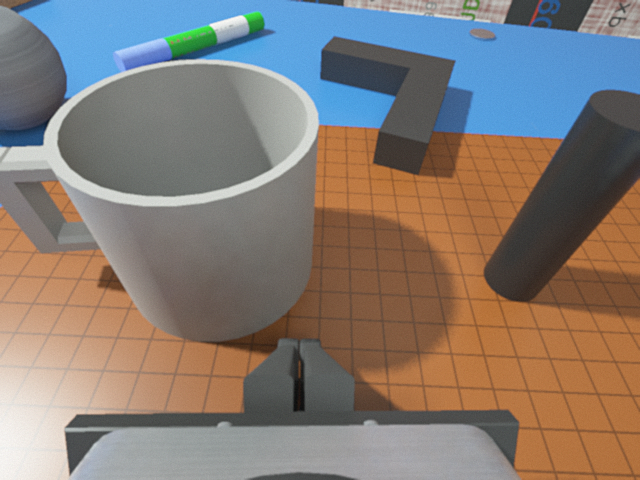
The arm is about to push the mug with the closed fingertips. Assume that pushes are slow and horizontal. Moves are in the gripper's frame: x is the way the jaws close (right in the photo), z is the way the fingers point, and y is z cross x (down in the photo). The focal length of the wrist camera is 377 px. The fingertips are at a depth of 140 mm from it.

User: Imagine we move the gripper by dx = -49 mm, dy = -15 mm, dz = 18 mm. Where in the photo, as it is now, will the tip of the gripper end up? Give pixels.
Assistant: (178, 308)

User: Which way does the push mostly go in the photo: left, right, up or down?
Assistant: left

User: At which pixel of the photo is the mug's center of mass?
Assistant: (198, 214)

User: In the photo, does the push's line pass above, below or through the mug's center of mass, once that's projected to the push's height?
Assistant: Below it

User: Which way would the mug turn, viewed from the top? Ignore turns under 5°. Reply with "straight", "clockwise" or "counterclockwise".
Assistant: clockwise

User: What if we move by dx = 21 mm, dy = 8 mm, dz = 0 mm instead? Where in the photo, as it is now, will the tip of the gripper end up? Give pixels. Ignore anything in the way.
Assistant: (353, 383)
